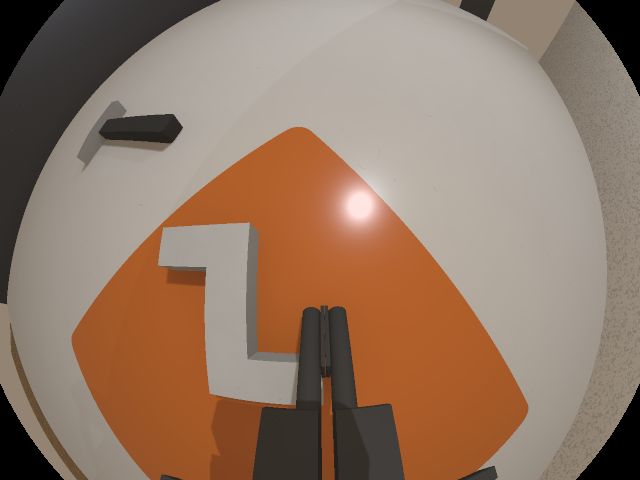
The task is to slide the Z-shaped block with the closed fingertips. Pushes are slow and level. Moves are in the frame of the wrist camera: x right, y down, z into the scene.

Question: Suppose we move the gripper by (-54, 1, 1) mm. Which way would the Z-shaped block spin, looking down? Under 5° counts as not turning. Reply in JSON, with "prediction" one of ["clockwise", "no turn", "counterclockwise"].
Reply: {"prediction": "no turn"}

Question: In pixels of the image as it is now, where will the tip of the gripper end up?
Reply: (229, 308)

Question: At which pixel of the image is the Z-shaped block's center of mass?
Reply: (231, 311)

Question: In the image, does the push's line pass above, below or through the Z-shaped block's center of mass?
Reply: Through it

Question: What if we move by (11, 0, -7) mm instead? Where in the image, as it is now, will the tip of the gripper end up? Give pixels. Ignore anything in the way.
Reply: (346, 316)
